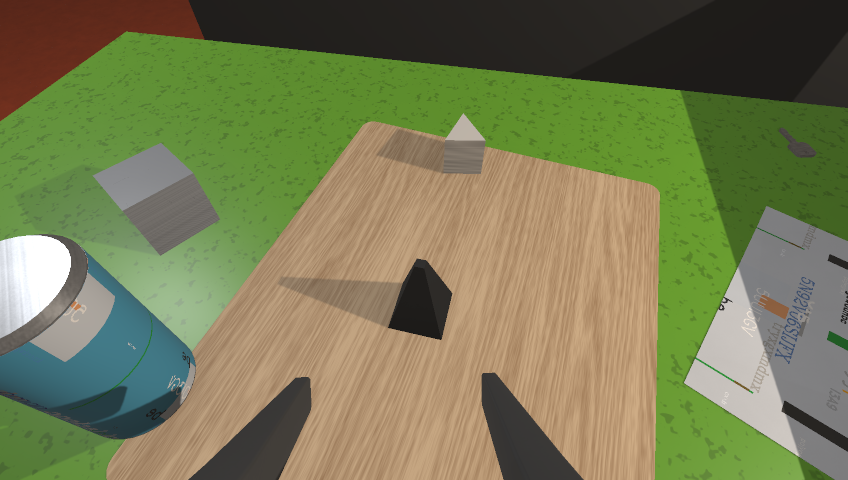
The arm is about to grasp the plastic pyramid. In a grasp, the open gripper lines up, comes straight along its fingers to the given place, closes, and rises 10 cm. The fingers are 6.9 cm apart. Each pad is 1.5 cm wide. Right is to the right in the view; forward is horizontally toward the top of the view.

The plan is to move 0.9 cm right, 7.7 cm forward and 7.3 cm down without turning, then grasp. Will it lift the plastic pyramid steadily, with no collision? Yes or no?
No

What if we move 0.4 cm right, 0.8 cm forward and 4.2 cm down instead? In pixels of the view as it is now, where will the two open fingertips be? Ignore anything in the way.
(339, 405) and (478, 401)

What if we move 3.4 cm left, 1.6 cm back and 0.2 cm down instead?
(216, 435) and (396, 431)

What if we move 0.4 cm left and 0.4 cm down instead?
(303, 395) and (470, 391)

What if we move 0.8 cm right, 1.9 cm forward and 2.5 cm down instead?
(345, 370) and (489, 367)
